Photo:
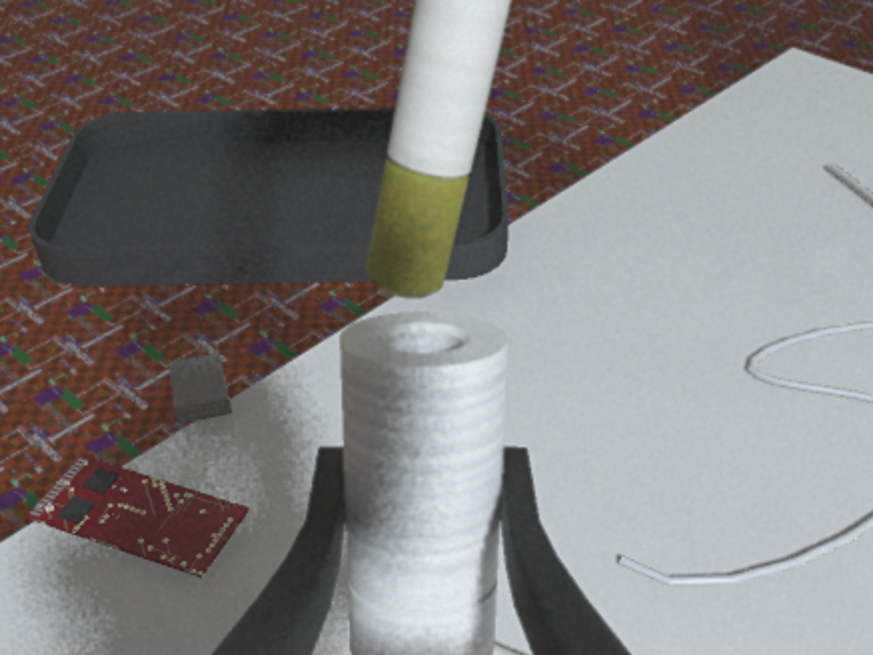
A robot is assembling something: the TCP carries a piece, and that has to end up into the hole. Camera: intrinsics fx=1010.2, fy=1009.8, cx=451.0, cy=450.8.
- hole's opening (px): (423, 337)

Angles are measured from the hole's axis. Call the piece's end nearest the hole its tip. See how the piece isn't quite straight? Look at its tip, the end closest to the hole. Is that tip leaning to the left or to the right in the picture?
Left

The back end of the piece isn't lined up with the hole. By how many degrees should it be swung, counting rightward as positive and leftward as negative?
-11.3°
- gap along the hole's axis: 7.7 mm
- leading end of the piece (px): (402, 284)

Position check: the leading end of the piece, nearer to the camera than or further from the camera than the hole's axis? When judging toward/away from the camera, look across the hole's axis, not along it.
nearer
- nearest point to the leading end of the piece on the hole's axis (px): (424, 272)
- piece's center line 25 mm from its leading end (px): (453, 45)
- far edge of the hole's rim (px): (423, 324)

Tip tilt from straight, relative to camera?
9.4° away from the camera.

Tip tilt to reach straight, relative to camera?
9.4° toward the camera.
